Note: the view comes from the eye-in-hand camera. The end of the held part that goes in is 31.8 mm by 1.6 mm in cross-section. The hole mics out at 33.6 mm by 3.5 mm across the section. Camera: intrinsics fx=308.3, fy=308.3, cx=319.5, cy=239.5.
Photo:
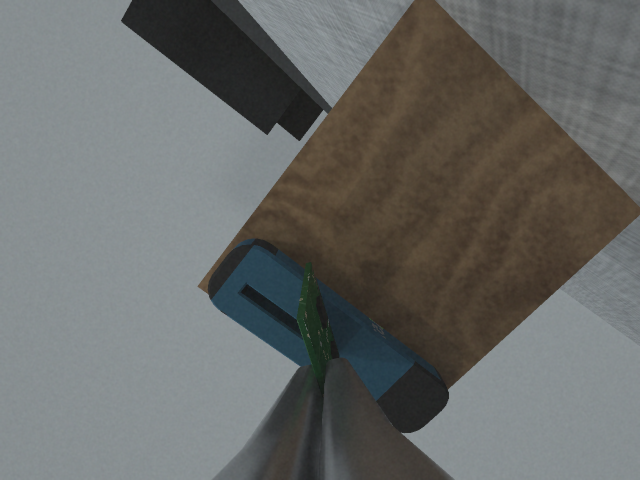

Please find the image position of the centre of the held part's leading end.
(323, 309)
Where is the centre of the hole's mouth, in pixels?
(287, 320)
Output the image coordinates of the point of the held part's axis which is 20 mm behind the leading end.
(323, 349)
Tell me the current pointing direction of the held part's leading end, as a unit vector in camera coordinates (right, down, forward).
[0.01, -0.26, 0.97]
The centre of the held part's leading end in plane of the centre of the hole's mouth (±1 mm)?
Yes
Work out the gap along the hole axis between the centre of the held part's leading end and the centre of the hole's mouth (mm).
0.2 mm
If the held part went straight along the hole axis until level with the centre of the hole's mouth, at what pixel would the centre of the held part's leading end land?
(323, 309)
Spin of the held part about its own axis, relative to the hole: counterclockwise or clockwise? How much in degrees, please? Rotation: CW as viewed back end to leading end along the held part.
Clockwise, 35 degrees
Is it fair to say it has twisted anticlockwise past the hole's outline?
No
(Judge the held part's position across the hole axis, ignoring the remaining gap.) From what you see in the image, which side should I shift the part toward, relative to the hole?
The left
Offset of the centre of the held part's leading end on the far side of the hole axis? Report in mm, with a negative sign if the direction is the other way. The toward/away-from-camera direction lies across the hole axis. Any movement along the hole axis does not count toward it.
-5.1
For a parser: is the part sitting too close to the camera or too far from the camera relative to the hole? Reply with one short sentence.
It is too close to the camera.
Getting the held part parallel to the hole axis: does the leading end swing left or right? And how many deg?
0 degrees
